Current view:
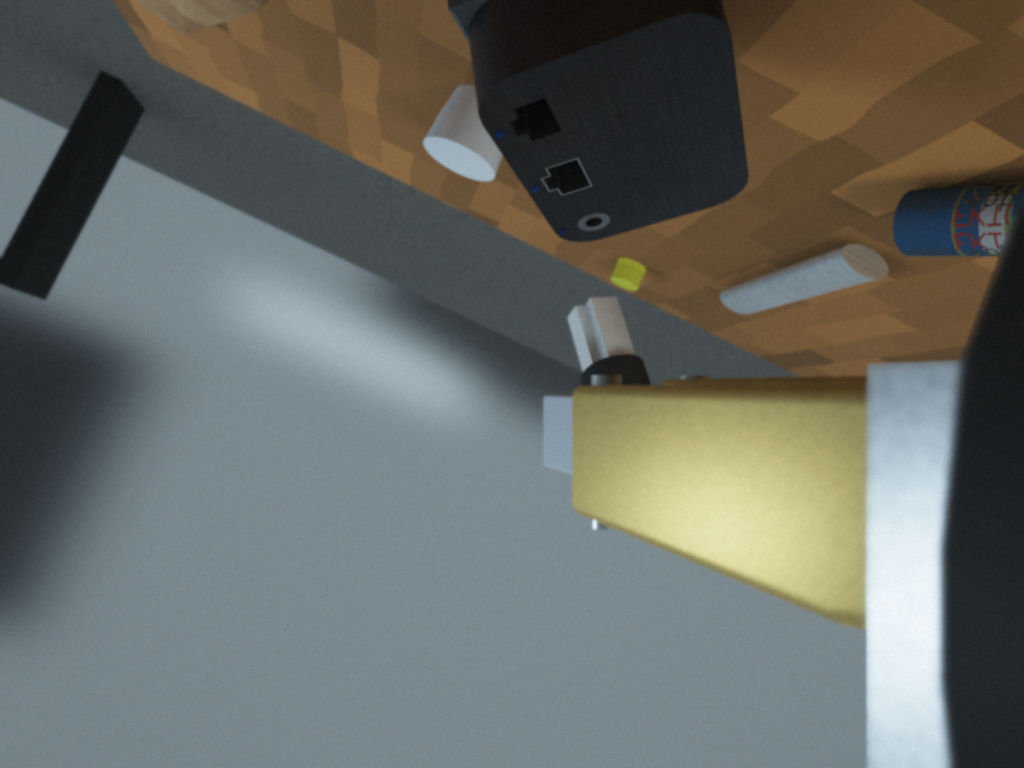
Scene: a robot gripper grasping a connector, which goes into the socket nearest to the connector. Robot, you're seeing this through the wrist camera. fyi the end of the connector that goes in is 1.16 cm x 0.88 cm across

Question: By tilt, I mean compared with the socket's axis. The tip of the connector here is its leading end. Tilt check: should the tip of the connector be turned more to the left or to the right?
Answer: right
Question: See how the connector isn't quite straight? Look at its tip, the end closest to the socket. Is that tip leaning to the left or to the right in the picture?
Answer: Left
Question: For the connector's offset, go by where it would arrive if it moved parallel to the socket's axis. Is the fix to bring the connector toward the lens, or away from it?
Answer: Toward the lens, 1.4 mm.
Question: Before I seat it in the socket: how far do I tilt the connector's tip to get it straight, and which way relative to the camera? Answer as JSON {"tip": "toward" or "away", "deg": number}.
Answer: {"tip": "toward", "deg": 4}
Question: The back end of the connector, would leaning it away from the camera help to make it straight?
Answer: Yes
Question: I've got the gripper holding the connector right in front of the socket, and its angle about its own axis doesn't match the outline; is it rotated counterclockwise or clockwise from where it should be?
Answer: It's rotated 40° clockwise from where it should be.
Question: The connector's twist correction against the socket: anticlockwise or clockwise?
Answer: The twist correction is anticlockwise.
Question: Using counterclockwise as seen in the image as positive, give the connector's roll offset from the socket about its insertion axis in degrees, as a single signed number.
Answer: -40
